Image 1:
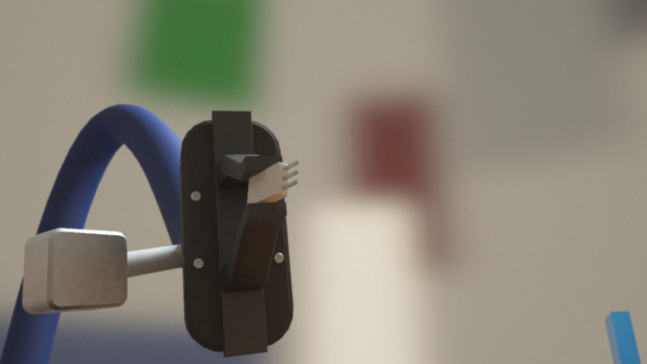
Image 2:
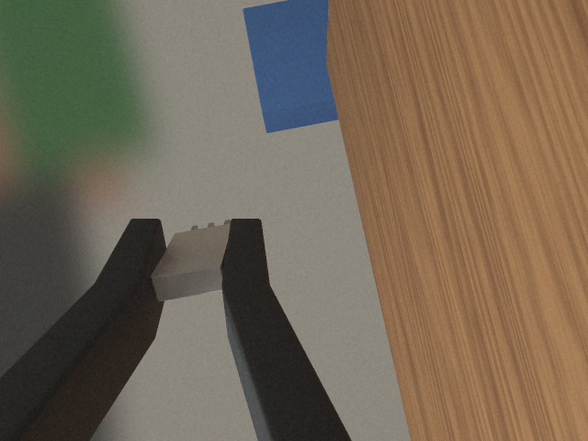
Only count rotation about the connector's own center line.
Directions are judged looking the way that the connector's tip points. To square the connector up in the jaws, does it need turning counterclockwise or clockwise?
Clockwise
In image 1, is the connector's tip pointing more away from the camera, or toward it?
Toward
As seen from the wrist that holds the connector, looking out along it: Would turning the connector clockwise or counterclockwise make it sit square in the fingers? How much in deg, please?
Clockwise, 10°
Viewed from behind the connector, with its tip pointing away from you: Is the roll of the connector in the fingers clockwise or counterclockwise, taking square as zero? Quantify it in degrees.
Counterclockwise, 10°
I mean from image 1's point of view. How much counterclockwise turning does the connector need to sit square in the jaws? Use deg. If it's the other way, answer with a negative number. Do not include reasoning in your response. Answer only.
+10
